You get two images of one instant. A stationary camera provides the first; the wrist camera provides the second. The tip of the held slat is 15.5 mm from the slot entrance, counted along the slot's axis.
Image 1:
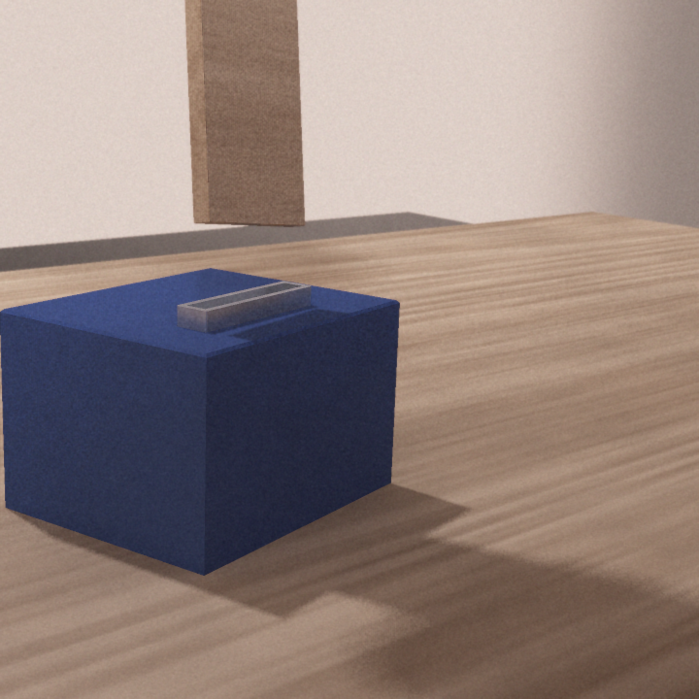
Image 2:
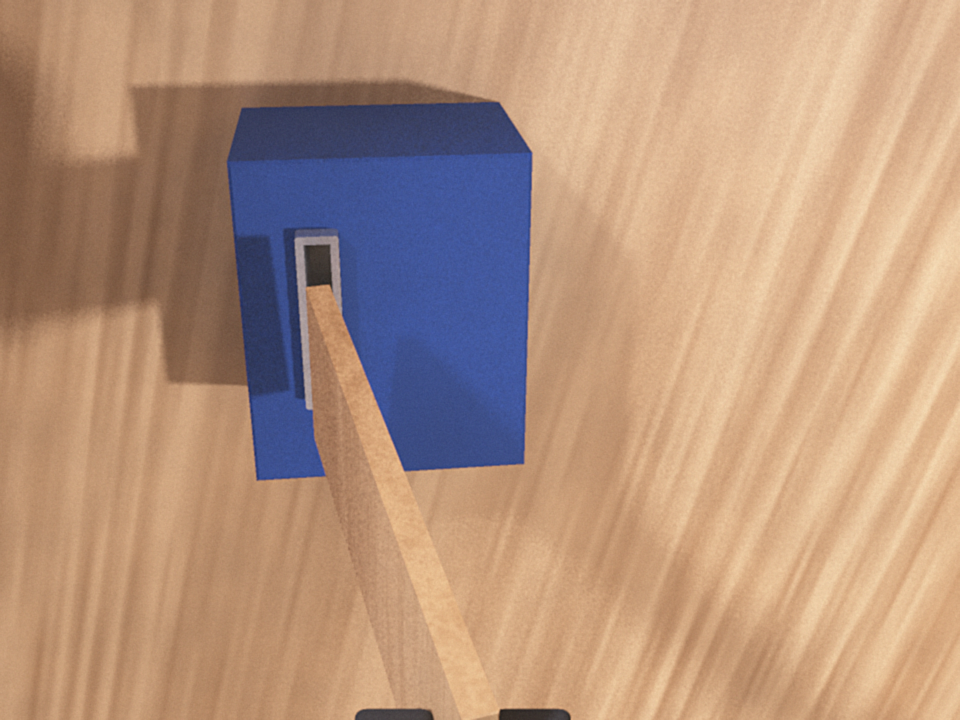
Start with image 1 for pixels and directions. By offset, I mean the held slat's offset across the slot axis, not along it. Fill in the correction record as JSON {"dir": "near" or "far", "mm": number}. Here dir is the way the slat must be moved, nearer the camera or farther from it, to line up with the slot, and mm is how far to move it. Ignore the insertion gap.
{"dir": "near", "mm": 0.7}
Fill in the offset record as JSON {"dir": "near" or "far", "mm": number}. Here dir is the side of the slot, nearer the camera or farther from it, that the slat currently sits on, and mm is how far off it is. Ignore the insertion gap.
{"dir": "far", "mm": 0.7}
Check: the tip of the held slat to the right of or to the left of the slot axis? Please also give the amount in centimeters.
right, 0.07 cm
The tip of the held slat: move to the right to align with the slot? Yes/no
no
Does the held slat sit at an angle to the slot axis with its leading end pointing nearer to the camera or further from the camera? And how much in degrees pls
nearer, 12°
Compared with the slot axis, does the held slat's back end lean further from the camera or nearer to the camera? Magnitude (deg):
further, 12°
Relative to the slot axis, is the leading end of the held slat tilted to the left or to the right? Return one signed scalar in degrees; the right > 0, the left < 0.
3
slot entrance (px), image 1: (247, 295)
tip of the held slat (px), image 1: (252, 224)
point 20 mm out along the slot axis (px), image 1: (248, 204)
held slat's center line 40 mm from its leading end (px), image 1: (244, 39)
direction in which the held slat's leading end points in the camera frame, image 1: [0.03, 1.00, 0.05]
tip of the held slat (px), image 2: (321, 363)
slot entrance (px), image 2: (321, 325)
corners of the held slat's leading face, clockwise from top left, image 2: (305, 286), (329, 284), (335, 433), (314, 437)
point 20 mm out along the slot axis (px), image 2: (321, 369)
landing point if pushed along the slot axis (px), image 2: (321, 330)
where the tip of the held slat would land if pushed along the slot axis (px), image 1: (250, 294)
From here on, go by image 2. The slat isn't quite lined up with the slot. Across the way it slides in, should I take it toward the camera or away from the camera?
toward
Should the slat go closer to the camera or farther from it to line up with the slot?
Closer
